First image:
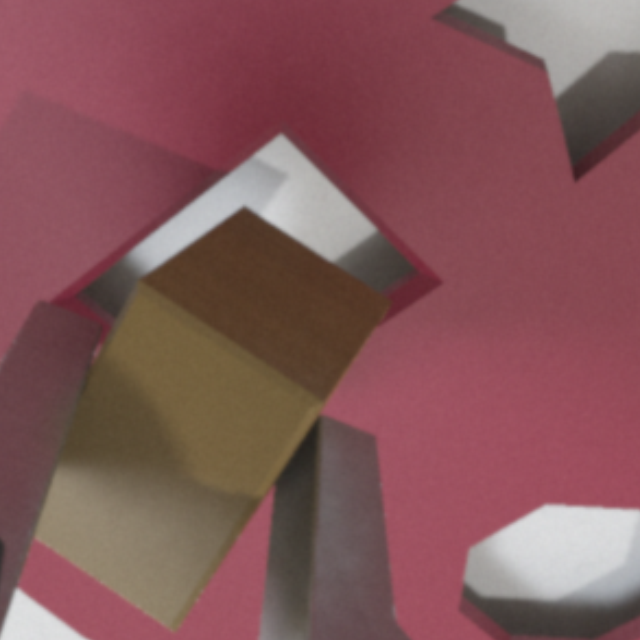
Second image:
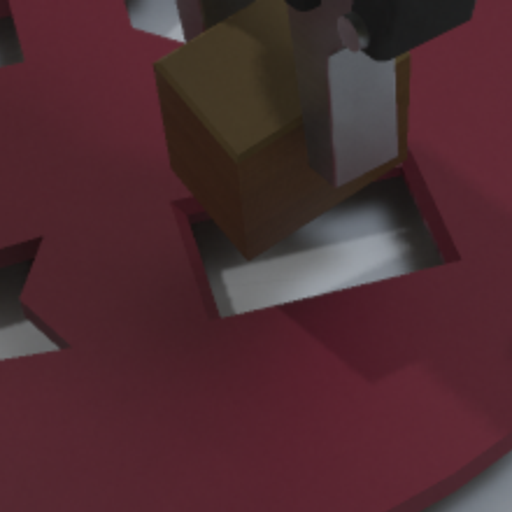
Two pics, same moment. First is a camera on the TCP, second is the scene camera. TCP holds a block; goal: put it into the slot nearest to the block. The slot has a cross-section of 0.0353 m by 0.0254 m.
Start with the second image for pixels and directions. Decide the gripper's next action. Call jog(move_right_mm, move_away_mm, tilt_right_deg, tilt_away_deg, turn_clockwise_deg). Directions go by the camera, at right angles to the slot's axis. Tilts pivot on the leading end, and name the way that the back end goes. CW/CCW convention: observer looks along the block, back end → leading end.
jog(2.1, -1.6, -3, 21, 21)
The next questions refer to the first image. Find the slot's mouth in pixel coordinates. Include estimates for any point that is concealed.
(244, 292)
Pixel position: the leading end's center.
(258, 352)
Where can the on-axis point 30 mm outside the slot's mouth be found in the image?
(216, 466)
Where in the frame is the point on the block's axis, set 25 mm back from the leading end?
(171, 448)
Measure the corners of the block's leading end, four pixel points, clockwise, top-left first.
(248, 212), (385, 301), (267, 484), (141, 400)
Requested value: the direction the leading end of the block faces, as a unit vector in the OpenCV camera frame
[0.23, -0.26, 0.94]
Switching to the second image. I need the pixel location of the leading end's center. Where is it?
(289, 166)
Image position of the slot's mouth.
(313, 230)
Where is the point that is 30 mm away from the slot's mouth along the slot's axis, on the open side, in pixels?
(289, 68)
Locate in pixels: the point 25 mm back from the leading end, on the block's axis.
(283, 72)
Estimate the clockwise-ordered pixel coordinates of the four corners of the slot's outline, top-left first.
(184, 206), (400, 156), (445, 255), (219, 309)
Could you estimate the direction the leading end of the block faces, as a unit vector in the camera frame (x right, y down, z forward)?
[-0.07, 0.34, 0.94]
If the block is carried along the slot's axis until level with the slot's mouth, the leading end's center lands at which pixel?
(298, 225)
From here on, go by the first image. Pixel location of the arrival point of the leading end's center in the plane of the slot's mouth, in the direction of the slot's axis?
(266, 294)
